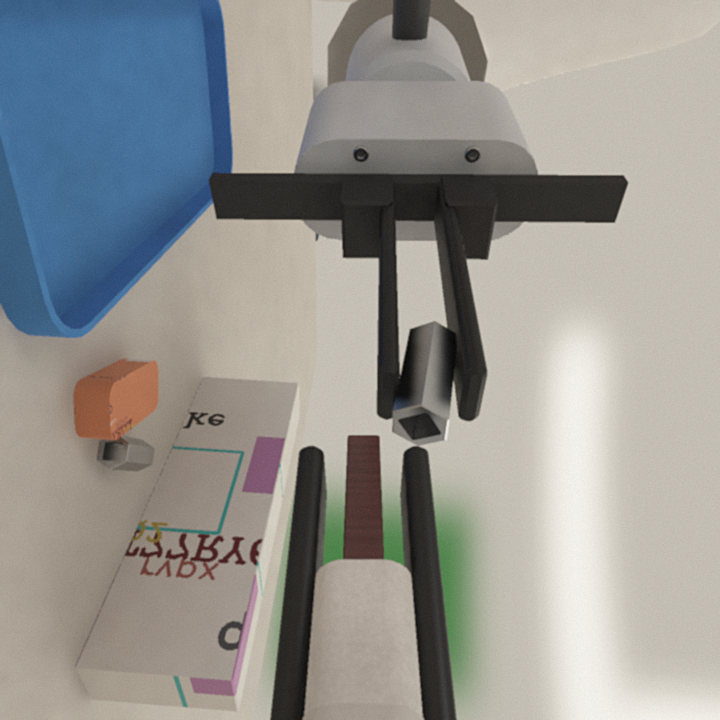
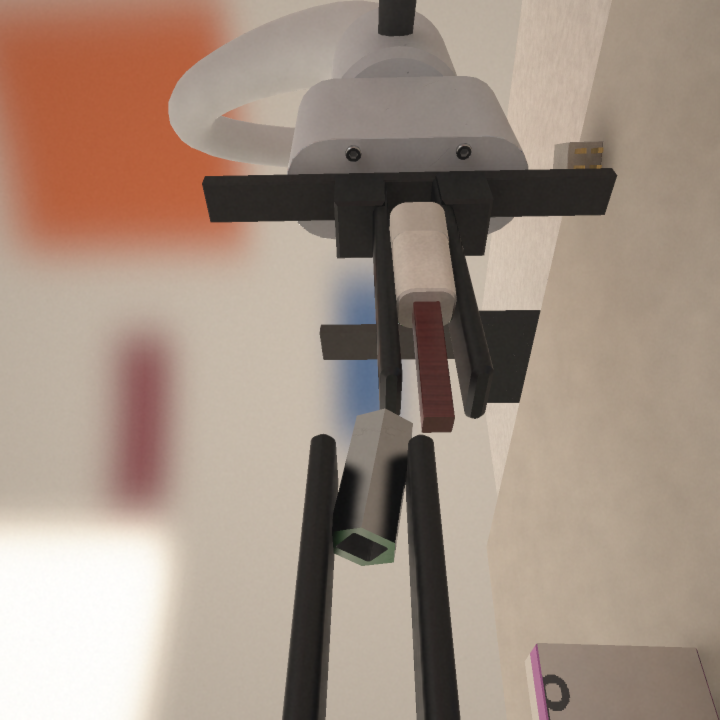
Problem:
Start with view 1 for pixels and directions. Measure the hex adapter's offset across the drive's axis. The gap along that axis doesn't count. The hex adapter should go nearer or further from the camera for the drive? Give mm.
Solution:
Further, 2.4 mm.

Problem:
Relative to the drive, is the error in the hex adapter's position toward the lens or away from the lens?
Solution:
Toward the lens

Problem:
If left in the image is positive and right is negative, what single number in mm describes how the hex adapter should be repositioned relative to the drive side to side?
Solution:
+11.3 mm

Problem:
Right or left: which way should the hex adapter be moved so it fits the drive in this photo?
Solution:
left

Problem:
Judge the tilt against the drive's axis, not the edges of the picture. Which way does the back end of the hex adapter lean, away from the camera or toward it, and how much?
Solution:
Toward the camera, 9.2 degrees.

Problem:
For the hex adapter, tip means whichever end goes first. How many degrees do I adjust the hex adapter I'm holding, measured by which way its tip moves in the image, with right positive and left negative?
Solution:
11.5°

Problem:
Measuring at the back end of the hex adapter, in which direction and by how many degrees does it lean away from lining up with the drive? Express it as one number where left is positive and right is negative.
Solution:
-11.5°

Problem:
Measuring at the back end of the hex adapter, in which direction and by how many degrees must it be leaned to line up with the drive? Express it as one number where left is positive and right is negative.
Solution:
+11.5°
